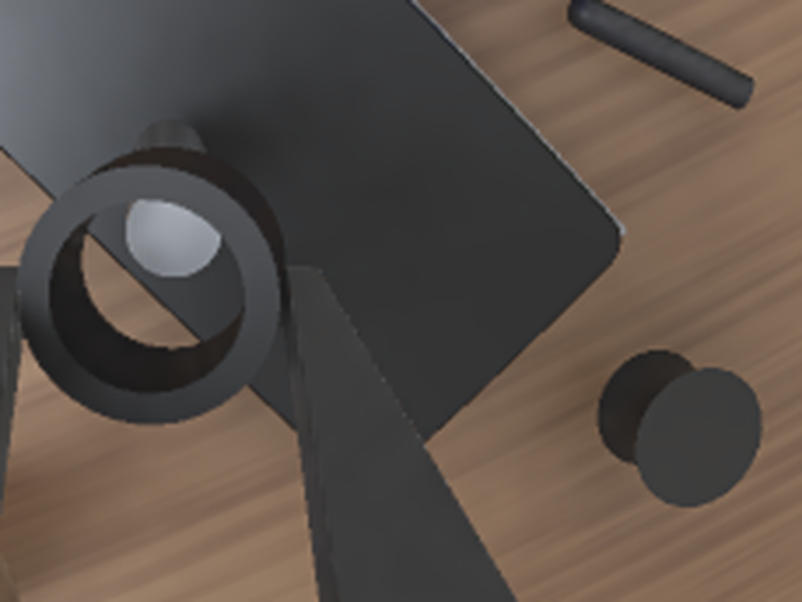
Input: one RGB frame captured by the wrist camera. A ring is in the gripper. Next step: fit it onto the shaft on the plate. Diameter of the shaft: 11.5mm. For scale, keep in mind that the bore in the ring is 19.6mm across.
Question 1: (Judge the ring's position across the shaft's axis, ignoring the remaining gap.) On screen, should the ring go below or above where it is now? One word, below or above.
above
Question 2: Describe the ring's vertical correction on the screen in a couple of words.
Move it up
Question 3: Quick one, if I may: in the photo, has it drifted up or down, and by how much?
Down, 1.2 mm
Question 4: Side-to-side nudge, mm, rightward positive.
0.7 mm
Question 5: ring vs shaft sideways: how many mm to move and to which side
0.7 mm, right
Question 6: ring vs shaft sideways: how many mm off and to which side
0.7 mm, left
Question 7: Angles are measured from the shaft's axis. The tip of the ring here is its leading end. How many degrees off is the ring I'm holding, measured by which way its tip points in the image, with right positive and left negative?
8°
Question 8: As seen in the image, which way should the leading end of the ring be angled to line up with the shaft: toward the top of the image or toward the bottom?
top
